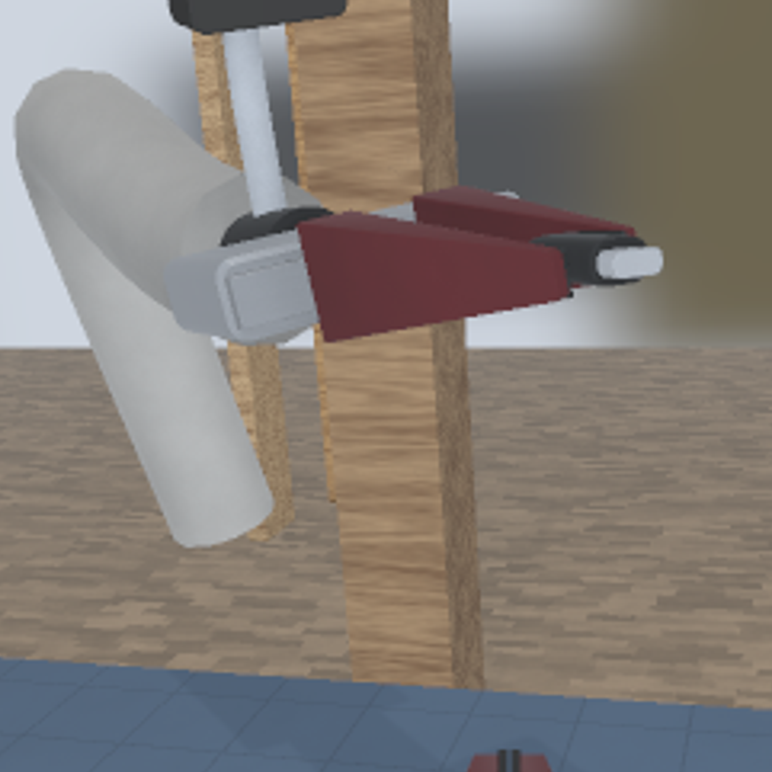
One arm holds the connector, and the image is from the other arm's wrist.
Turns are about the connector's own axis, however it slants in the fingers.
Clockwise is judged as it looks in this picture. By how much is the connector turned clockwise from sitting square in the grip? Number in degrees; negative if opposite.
7
